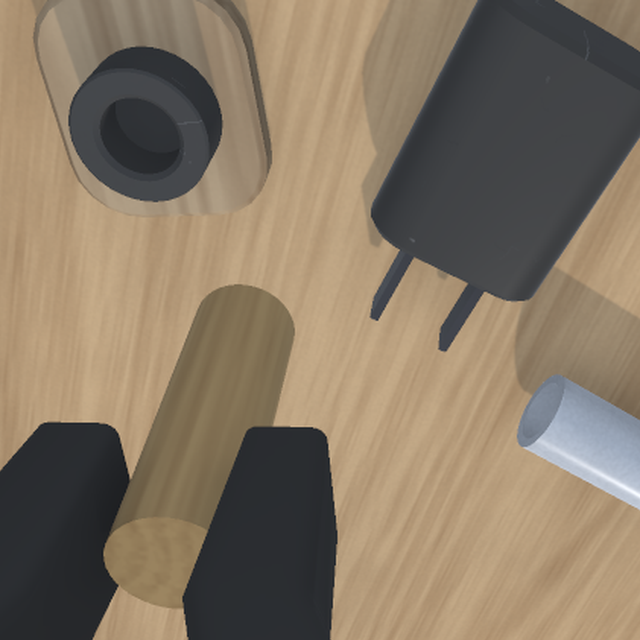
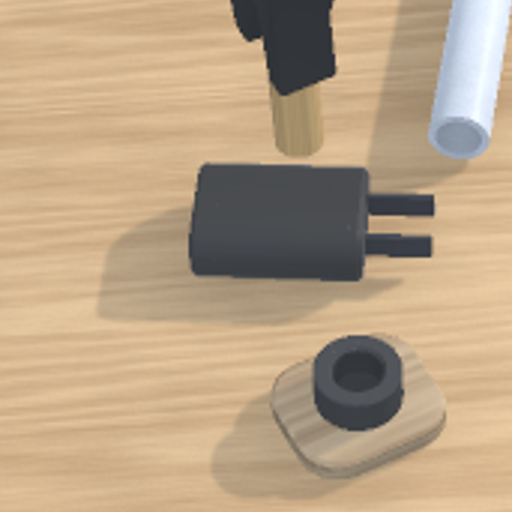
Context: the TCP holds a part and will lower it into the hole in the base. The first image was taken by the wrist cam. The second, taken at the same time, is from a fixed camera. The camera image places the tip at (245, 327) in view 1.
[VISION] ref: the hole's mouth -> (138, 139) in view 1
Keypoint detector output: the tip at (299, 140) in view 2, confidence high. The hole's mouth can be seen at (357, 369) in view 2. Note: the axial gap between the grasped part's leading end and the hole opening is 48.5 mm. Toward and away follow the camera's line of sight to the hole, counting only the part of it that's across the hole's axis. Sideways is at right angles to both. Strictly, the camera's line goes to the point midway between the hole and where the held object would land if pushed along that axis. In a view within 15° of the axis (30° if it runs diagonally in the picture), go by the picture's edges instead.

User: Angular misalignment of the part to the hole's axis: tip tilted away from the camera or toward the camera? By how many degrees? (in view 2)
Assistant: 1 degree toward

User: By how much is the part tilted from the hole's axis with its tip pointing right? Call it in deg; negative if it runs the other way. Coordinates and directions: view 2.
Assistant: 1

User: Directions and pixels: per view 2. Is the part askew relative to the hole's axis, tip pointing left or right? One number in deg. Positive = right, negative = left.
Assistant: 1

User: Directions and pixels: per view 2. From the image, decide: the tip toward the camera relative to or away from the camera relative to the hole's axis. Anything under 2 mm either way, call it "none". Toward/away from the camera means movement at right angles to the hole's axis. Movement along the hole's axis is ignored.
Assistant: away

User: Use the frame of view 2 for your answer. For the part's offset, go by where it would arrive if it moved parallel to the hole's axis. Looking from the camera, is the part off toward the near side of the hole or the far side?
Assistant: Far side
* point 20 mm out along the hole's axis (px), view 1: (94, 203)
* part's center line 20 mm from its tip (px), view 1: (207, 446)
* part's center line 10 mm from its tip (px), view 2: (296, 105)
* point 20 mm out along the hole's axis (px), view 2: (354, 310)
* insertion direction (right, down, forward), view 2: [0.05, 0.68, 0.73]
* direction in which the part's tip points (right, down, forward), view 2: [0.07, 0.70, 0.71]
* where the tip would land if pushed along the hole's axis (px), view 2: (310, 290)
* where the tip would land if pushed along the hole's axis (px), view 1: (313, 140)

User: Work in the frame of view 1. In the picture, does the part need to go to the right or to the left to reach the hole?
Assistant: It needs to go to the left.

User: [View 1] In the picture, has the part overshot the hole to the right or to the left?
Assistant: It has overshot to the right.
